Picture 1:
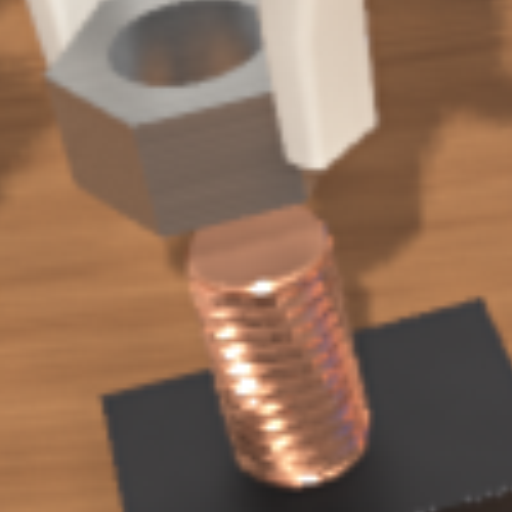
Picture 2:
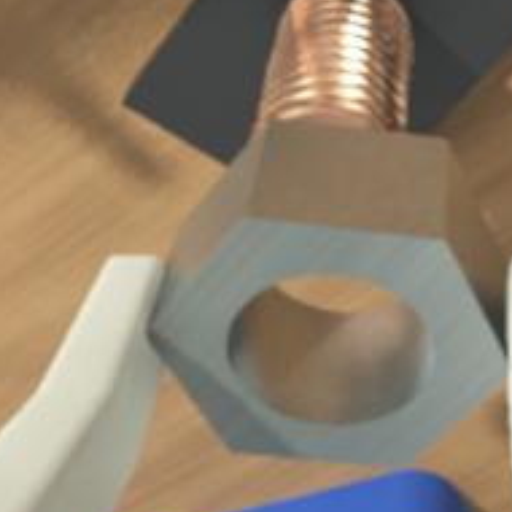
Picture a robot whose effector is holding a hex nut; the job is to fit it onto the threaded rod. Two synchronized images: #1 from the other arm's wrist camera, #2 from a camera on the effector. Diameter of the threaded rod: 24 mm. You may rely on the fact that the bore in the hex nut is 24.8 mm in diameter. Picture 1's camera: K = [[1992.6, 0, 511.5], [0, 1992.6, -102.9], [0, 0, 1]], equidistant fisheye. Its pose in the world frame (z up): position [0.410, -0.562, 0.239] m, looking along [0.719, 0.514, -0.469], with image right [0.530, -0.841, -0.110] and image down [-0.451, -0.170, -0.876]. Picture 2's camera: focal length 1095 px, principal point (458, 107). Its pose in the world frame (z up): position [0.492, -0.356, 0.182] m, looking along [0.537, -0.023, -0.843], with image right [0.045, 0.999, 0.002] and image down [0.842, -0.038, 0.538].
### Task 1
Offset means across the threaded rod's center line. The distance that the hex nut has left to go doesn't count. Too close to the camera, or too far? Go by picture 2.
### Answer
Too close.

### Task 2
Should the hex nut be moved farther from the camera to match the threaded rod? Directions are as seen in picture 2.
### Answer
Yes

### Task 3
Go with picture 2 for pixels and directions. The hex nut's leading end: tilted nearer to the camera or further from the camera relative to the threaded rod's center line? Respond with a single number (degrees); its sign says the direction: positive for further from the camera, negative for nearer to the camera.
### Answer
0.0

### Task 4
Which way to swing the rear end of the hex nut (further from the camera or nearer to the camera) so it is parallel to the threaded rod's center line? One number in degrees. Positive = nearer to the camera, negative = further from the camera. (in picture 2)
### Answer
0.0

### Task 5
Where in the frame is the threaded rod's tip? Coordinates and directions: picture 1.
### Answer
(256, 243)

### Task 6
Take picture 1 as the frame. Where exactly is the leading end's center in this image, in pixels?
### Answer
(213, 152)

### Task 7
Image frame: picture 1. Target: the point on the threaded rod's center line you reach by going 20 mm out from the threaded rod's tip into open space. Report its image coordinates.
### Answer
(232, 139)

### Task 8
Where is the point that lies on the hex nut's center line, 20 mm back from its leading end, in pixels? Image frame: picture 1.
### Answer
(188, 43)

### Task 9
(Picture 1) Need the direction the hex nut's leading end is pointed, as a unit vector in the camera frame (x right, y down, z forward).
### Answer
[0.11, 0.88, 0.47]

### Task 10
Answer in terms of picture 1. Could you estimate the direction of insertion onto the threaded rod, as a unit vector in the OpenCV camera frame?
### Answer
[0.11, 0.88, 0.47]

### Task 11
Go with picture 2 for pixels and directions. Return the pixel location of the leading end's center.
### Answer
(345, 244)

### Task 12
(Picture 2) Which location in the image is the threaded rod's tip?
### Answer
(322, 174)

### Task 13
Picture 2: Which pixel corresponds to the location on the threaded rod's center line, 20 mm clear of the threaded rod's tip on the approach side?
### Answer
(307, 263)

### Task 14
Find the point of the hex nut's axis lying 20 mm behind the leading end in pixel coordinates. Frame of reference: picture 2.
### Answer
(330, 351)

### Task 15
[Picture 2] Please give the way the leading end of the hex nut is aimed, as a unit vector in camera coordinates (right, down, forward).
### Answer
[0.00, -0.54, 0.84]

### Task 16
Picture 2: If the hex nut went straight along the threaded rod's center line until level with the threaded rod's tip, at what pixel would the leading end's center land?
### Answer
(354, 173)

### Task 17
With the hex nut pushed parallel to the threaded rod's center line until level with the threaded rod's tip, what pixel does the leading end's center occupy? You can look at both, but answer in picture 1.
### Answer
(233, 235)

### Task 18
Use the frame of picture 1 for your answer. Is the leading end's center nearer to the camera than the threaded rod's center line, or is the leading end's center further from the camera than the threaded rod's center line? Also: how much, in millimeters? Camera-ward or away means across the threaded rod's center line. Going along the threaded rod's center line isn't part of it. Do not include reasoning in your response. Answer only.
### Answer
Further, 3 mm

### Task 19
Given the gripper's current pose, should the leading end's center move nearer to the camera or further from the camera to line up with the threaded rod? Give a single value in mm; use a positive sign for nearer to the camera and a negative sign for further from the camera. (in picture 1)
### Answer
3
